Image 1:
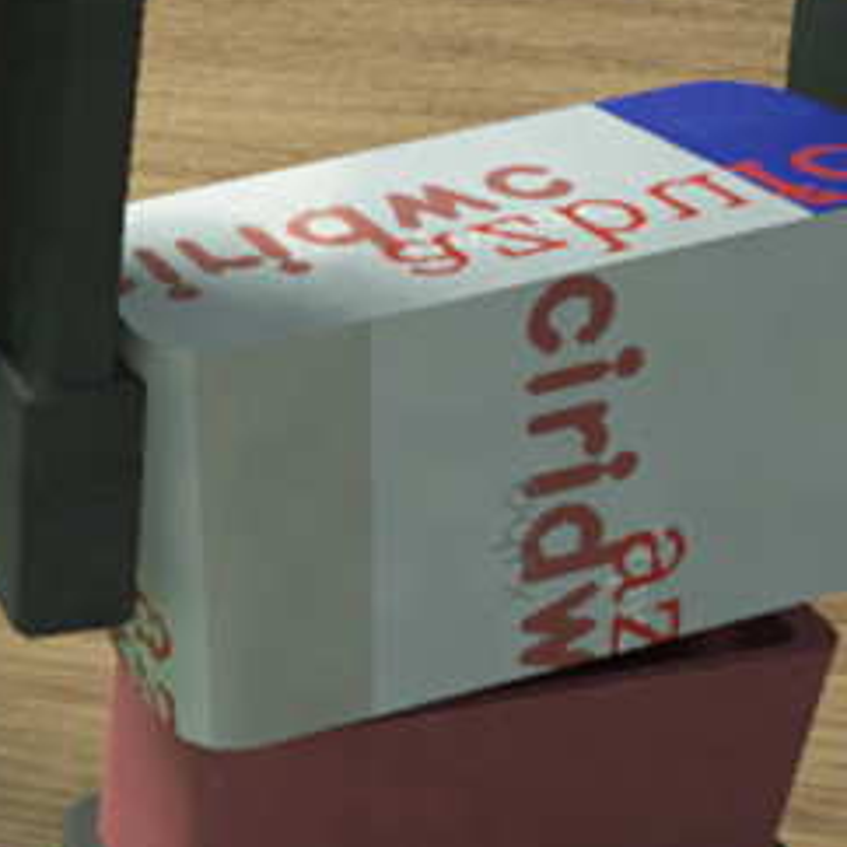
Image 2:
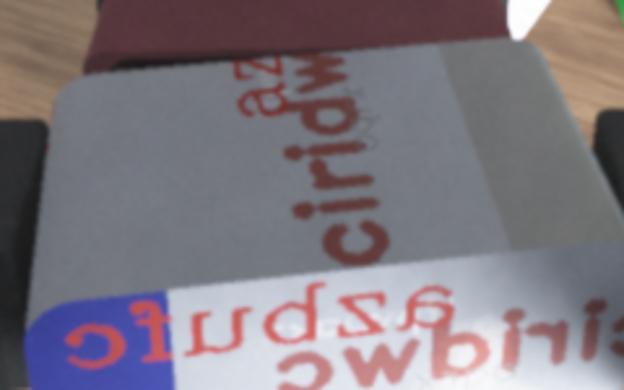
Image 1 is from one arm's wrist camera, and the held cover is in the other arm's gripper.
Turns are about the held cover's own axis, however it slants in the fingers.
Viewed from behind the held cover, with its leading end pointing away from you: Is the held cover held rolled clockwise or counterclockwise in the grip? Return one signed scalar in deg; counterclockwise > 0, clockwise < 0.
0
